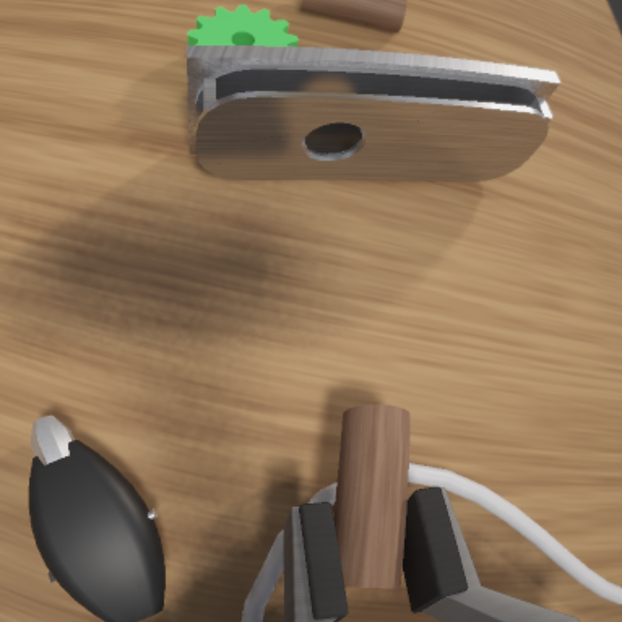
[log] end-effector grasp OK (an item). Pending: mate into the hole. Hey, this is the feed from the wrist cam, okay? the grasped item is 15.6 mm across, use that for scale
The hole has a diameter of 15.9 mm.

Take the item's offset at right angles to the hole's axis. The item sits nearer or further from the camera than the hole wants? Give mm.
Further, 5 mm.
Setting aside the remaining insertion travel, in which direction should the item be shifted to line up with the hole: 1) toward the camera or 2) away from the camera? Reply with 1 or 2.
1
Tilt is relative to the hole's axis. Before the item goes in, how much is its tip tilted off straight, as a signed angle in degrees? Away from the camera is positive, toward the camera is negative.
+15°
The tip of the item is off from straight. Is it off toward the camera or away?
away
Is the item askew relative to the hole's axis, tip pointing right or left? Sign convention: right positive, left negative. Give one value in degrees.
7
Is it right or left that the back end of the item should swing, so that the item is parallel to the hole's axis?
Right
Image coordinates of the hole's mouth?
(334, 142)
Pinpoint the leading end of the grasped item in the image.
(376, 415)
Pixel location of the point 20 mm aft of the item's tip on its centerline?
(371, 501)
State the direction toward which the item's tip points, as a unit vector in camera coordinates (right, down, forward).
[0.17, -0.78, 0.60]
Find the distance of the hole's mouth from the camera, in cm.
14.1 cm
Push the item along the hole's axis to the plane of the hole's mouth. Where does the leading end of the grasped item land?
(339, 151)
